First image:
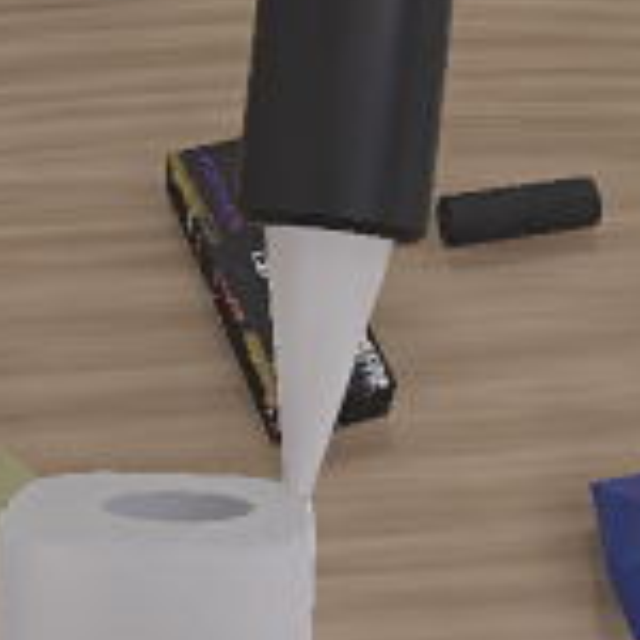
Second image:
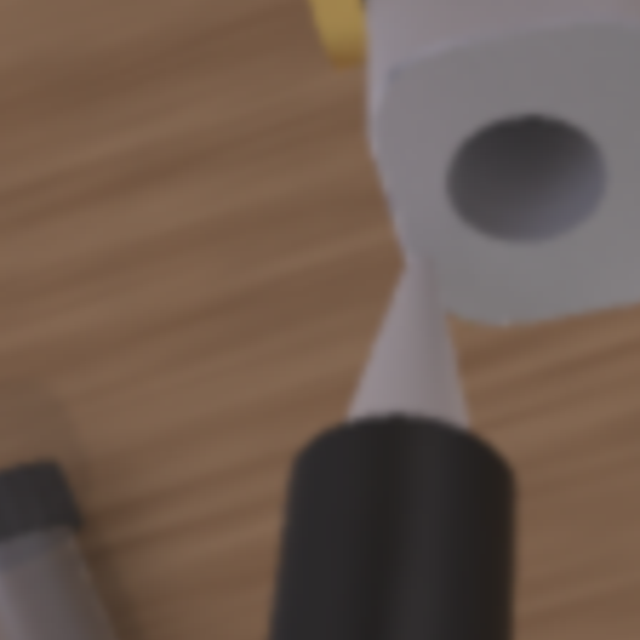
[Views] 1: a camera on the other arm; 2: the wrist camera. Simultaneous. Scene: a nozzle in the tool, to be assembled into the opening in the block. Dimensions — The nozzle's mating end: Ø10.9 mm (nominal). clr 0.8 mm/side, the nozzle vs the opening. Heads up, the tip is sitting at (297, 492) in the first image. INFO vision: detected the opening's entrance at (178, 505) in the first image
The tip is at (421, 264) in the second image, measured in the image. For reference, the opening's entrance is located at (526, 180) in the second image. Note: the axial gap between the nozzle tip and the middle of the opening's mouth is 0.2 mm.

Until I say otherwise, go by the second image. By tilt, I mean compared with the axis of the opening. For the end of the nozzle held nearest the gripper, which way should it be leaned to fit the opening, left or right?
right
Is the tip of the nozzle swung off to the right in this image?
Yes.
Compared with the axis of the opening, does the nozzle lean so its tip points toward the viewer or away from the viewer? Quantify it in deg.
toward, 4°
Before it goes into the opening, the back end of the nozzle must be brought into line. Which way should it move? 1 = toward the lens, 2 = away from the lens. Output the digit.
1
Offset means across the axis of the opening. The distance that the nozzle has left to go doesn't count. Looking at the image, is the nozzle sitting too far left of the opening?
Yes
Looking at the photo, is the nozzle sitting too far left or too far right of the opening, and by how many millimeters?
Too far left, 9 mm
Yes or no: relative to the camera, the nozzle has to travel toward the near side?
Yes
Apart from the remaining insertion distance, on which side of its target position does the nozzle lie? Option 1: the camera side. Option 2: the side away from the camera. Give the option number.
2
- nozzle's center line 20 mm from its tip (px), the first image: (326, 257)
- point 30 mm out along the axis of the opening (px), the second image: (557, 465)
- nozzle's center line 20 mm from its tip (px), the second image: (405, 457)
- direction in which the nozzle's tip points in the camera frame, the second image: [0.07, -0.76, 0.64]
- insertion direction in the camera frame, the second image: [-0.01, -0.72, 0.70]
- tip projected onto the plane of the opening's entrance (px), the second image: (420, 262)
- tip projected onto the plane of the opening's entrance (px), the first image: (297, 495)
